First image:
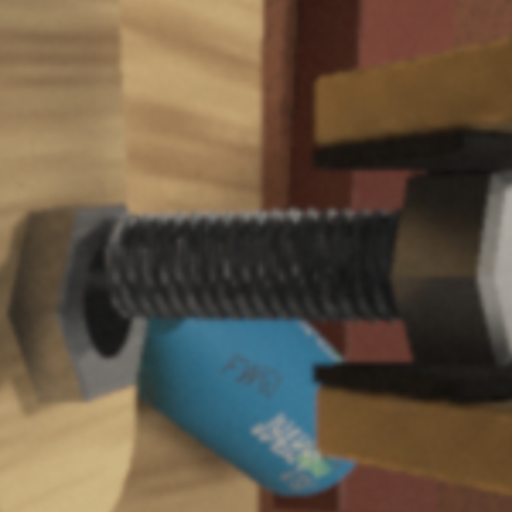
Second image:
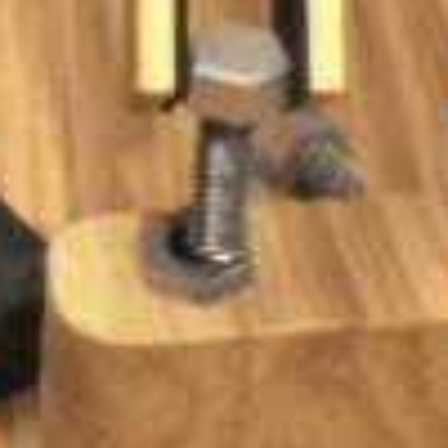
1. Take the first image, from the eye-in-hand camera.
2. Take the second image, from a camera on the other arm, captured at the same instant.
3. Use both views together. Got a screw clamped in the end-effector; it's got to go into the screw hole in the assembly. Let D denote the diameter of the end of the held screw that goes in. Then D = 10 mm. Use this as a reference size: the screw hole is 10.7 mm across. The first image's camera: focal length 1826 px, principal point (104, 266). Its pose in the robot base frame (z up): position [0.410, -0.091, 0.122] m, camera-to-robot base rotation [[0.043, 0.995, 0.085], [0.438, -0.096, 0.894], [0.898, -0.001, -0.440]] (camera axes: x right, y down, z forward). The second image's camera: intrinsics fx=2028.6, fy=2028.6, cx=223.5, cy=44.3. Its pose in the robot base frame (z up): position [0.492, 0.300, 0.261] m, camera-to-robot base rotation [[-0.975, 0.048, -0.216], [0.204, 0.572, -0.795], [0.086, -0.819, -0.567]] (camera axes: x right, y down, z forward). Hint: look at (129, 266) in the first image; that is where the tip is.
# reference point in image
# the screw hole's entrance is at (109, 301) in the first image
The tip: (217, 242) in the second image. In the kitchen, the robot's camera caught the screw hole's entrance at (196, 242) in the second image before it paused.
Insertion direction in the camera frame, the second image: [-0.09, 0.82, 0.57]
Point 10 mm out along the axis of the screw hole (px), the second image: (201, 194)
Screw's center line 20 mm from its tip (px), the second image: (227, 139)
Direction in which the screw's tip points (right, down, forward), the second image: [-0.08, 0.85, 0.52]
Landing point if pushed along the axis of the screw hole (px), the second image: (216, 248)
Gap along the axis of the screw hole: 1.3 mm
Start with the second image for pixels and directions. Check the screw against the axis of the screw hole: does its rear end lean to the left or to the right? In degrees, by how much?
1 degree left
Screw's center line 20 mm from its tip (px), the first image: (332, 266)
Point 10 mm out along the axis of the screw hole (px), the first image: (210, 301)
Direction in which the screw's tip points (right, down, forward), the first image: [-0.87, 0.00, 0.49]
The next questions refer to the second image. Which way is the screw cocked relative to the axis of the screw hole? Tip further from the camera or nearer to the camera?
Nearer
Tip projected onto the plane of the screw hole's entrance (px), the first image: (116, 266)
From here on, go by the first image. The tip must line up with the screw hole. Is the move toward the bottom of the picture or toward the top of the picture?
Down
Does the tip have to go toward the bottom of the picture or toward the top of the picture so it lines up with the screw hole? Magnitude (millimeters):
3.2 mm down
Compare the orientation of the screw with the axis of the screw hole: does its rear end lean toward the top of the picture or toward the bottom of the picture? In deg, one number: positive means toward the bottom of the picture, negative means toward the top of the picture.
0
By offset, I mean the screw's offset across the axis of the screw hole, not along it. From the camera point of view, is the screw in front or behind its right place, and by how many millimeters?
Behind, 1.4 mm
